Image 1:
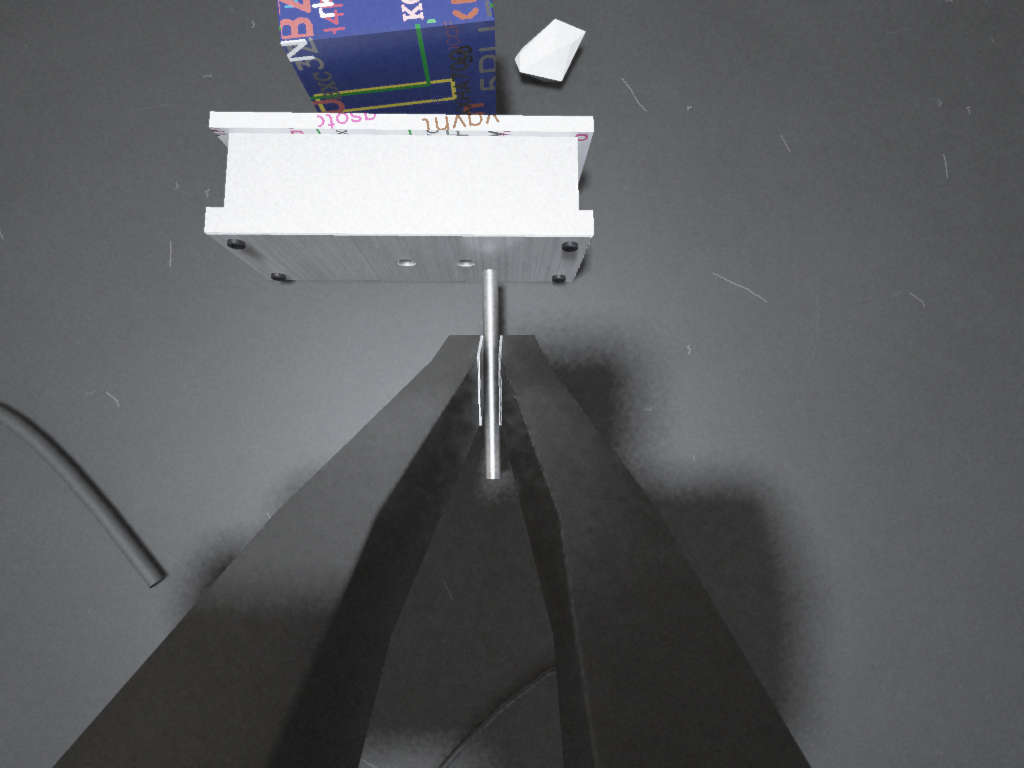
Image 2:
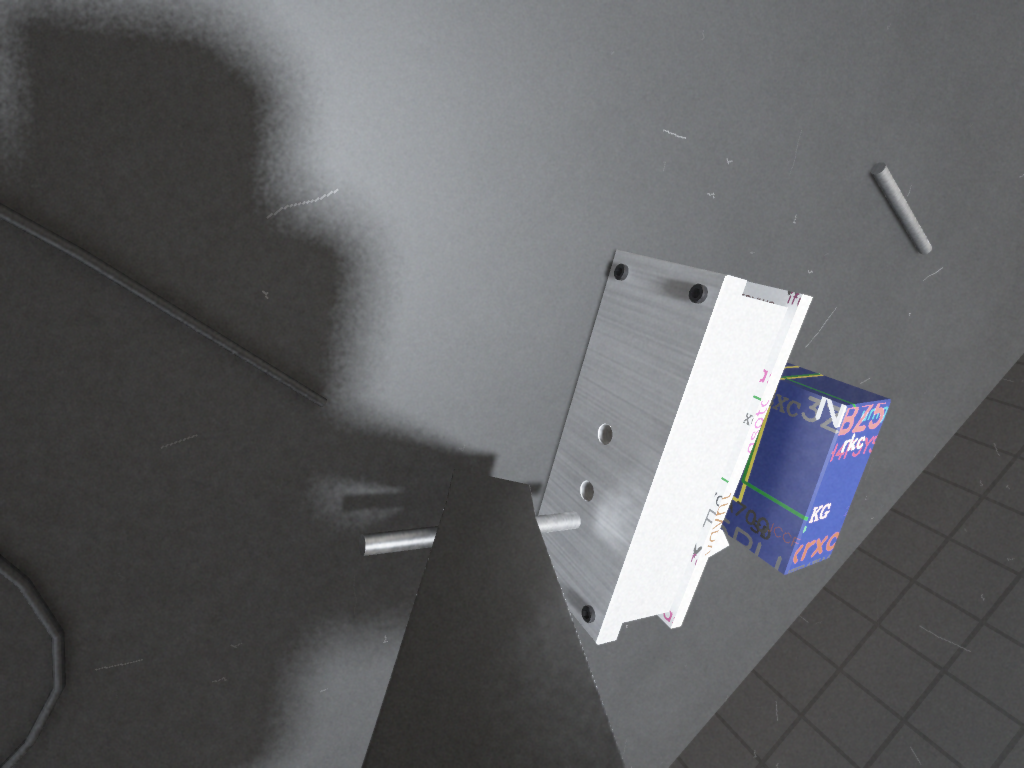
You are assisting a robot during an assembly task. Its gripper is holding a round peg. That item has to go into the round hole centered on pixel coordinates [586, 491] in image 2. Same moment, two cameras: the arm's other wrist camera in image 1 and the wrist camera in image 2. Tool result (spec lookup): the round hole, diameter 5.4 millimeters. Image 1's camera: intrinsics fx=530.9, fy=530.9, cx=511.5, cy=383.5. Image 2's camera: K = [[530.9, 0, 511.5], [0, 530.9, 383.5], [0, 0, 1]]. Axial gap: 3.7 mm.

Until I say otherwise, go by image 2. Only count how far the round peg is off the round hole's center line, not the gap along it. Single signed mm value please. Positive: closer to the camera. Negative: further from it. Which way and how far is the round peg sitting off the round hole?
-1.9

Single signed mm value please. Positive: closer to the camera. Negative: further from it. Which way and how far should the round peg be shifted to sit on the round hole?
1.9

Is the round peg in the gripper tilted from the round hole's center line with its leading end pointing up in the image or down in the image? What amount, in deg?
1° up

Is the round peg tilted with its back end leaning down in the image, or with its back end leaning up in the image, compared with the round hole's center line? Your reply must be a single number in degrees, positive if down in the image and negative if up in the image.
1

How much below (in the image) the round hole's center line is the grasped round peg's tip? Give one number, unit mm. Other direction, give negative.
7.6
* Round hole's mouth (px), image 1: [465, 263]
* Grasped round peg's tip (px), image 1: [490, 272]
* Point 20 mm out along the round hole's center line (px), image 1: [464, 329]
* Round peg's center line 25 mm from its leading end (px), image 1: [491, 356]
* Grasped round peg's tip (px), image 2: [575, 520]
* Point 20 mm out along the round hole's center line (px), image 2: [528, 494]
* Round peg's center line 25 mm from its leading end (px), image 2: [498, 529]
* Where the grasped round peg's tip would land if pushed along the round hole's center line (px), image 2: [585, 519]
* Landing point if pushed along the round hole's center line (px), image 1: [490, 260]
